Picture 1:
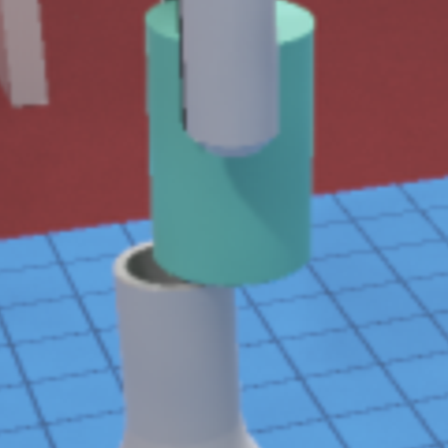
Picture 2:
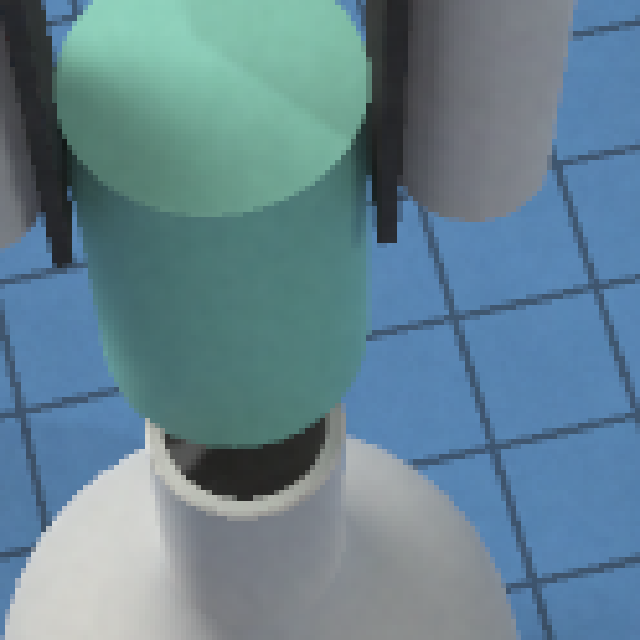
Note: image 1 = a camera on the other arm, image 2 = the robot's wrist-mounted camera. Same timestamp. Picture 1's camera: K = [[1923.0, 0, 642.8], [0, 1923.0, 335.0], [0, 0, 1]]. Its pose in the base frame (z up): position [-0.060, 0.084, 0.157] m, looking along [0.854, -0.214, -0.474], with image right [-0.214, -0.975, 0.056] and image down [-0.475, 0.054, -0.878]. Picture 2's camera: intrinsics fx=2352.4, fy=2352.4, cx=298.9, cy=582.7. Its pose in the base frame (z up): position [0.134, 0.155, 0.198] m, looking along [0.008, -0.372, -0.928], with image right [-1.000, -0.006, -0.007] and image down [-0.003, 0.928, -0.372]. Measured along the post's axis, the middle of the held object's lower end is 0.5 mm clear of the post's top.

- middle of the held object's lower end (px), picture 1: (232, 253)
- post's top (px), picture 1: (173, 263)
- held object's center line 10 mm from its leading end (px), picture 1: (232, 171)
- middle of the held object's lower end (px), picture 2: (235, 331)
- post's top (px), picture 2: (244, 424)
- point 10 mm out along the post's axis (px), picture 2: (240, 353)
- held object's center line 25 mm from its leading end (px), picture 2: (214, 107)
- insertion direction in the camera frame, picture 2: [0.01, 0.37, 0.93]
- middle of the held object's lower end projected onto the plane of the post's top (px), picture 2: (235, 335)
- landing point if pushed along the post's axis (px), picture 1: (233, 257)
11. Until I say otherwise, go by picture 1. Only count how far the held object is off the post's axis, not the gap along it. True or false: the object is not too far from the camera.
False
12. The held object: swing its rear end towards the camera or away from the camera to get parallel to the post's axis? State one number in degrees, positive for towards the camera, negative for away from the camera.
1
